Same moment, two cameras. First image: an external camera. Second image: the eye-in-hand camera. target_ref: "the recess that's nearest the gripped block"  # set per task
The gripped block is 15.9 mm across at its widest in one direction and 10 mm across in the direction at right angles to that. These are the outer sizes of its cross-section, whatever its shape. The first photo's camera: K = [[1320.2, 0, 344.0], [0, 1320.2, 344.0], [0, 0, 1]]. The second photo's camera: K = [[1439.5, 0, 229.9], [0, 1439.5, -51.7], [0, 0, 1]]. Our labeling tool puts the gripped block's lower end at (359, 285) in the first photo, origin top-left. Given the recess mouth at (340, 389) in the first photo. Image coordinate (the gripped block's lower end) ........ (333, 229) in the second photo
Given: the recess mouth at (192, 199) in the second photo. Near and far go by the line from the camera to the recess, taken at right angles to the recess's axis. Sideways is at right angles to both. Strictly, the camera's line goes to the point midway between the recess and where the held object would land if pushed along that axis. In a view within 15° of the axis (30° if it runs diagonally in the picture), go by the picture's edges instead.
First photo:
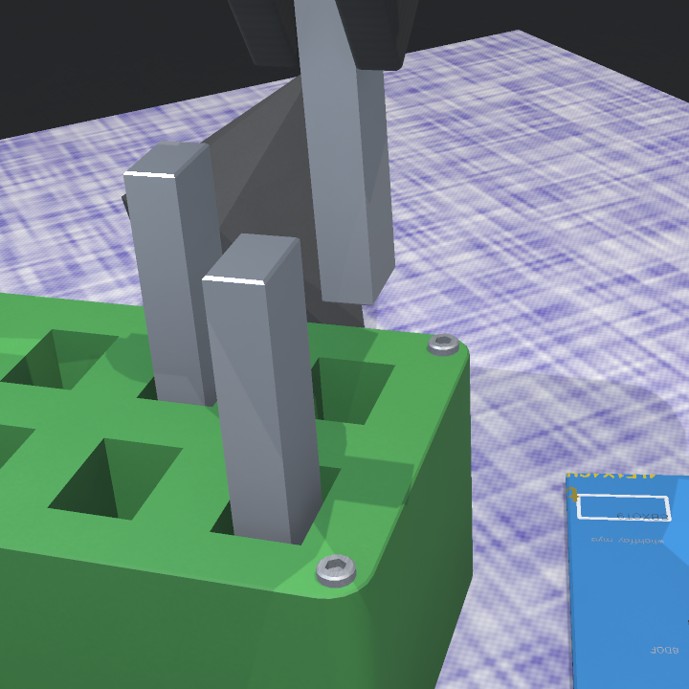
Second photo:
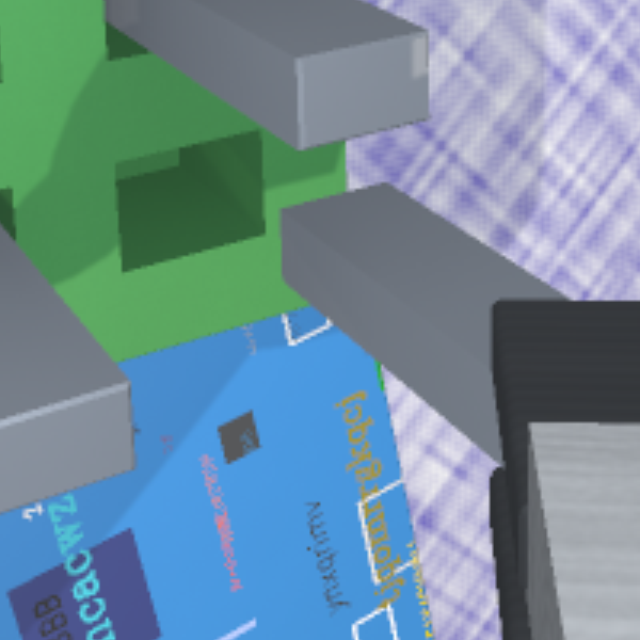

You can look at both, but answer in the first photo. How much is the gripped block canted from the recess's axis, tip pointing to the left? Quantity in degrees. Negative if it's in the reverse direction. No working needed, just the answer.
-1
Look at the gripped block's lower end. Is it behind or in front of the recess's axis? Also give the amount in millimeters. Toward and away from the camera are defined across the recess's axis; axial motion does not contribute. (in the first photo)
Behind, 11.6 mm
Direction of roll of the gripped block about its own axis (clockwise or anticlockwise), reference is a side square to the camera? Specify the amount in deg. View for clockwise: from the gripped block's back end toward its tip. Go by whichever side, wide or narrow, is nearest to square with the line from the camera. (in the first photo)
Clockwise, 19°
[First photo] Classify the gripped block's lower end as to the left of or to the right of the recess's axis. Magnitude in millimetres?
Right, 5.0 mm
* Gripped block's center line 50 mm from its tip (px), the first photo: (339, 31)
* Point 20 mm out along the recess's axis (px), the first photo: (333, 296)
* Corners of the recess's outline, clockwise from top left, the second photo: (114, 162), (261, 128), (265, 234), (121, 273)
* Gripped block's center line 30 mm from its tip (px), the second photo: (468, 328)
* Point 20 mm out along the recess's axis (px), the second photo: (261, 258)
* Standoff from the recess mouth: 16.0 mm
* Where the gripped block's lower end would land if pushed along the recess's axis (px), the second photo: (274, 186)
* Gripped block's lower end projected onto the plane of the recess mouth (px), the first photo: (364, 357)
